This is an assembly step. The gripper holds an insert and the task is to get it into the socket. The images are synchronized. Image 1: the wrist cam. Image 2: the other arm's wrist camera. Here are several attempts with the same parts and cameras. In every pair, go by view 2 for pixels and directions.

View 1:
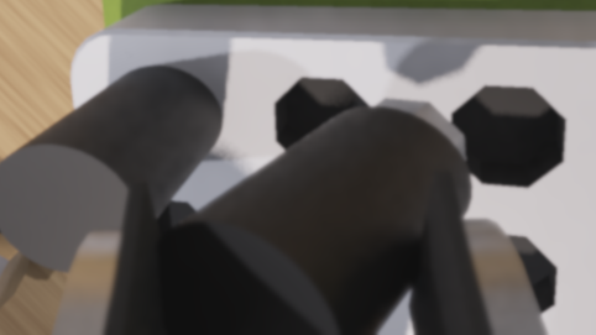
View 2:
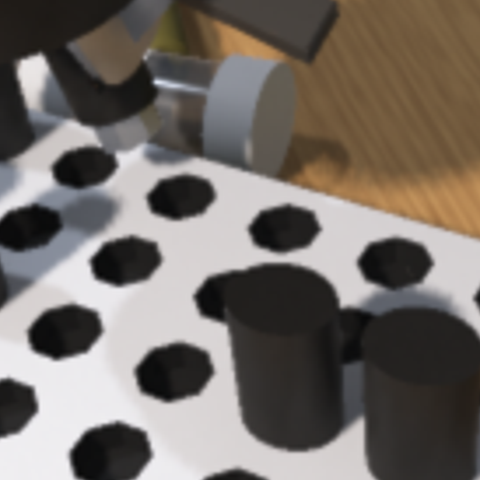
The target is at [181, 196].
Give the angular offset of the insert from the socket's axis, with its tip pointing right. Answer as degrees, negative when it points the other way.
15
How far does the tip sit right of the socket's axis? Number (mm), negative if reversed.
-8
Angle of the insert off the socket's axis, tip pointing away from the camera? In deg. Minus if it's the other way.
-13
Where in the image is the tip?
[132, 135]
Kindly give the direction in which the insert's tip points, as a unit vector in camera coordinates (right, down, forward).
[0.35, 0.73, 0.59]

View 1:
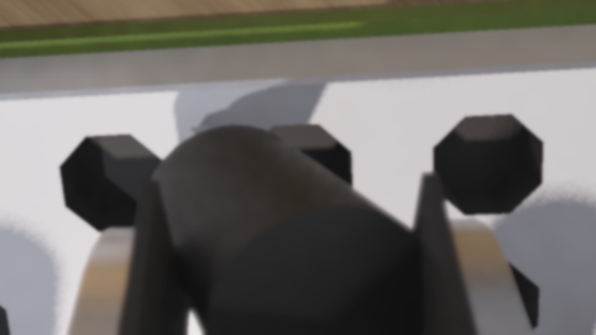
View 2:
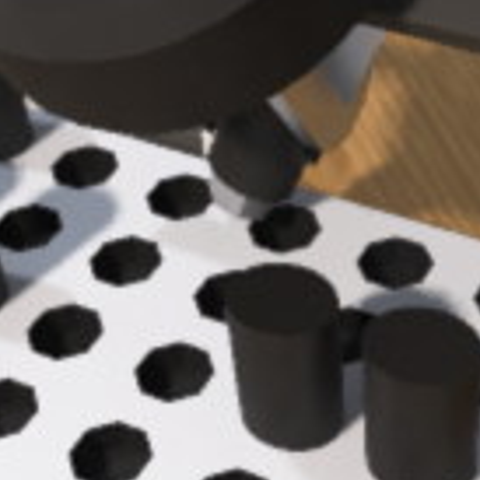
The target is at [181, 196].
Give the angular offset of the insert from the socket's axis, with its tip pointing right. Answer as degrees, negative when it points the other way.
-21
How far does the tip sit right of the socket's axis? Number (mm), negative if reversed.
13
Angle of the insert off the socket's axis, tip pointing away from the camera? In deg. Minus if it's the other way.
5
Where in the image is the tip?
[241, 197]
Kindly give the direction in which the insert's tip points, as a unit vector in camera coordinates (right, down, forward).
[-0.29, 0.60, 0.75]

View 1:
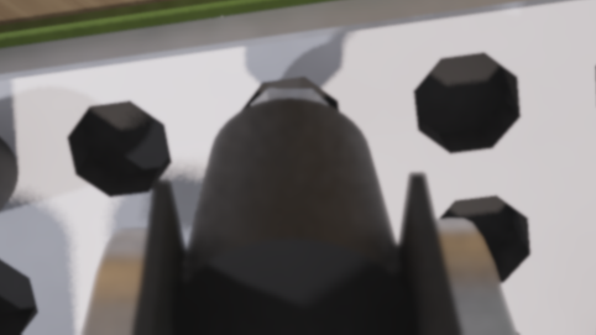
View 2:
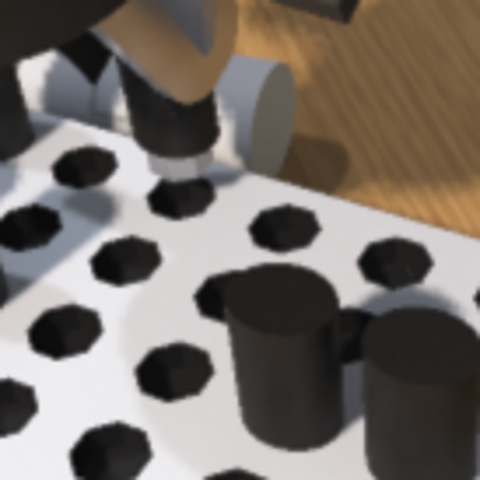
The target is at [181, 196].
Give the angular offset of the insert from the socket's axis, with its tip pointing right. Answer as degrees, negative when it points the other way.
1
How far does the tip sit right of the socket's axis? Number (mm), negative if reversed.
1
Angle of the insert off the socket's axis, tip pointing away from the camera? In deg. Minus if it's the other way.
0
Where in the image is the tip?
[181, 160]
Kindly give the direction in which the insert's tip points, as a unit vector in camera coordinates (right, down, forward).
[0.10, 0.64, 0.76]

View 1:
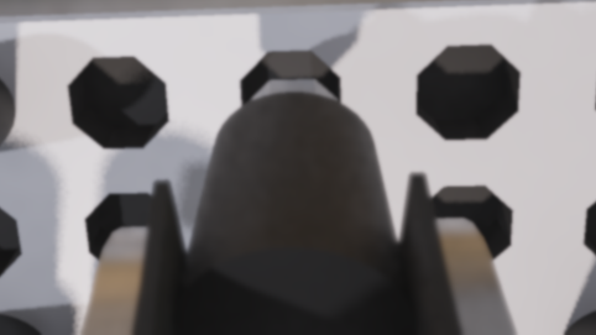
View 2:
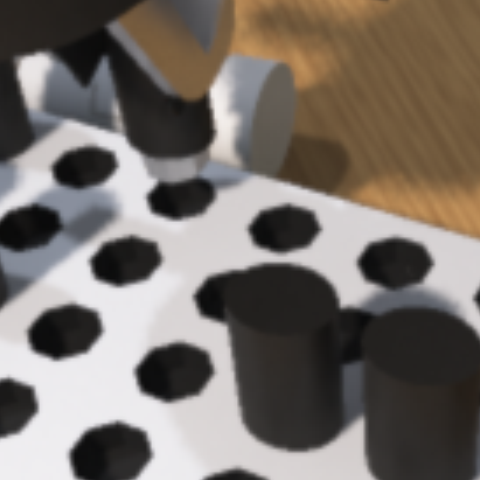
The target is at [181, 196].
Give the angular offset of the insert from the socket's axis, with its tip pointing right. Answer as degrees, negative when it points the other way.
2
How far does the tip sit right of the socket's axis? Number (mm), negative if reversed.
0
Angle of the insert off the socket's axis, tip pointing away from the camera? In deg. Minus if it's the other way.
1
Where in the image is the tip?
[176, 161]
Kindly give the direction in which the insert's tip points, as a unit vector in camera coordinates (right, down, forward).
[0.11, 0.64, 0.76]

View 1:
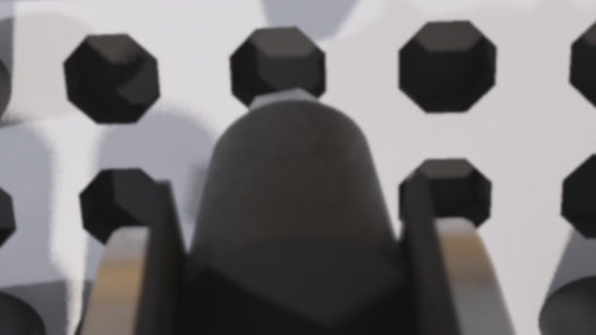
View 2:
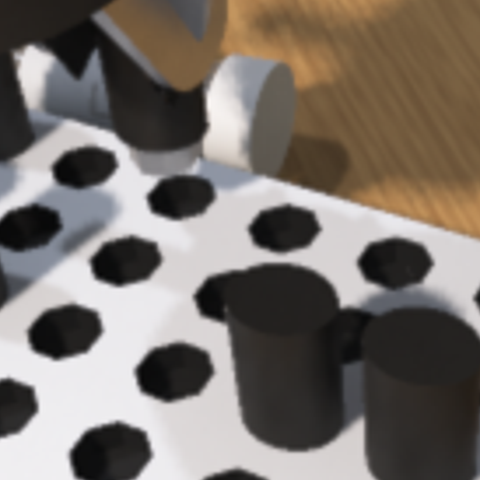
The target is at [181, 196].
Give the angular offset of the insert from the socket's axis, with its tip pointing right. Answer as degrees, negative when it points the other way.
0
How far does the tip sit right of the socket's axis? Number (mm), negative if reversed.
-2
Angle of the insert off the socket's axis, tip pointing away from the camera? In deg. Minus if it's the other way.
-1
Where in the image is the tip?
[166, 156]
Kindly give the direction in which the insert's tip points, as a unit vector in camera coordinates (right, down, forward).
[0.08, 0.66, 0.74]
